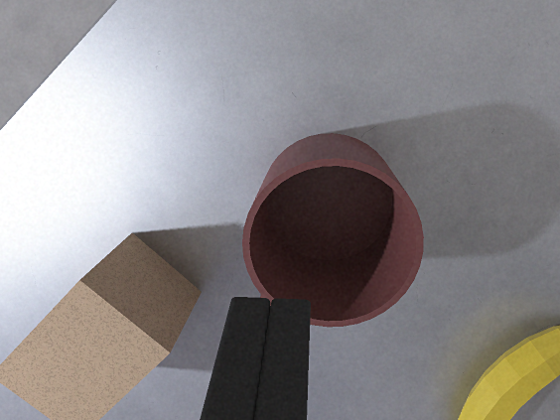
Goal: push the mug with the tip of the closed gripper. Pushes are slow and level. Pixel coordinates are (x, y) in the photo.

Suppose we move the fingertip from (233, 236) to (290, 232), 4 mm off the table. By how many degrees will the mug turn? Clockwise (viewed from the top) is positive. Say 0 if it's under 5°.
-9
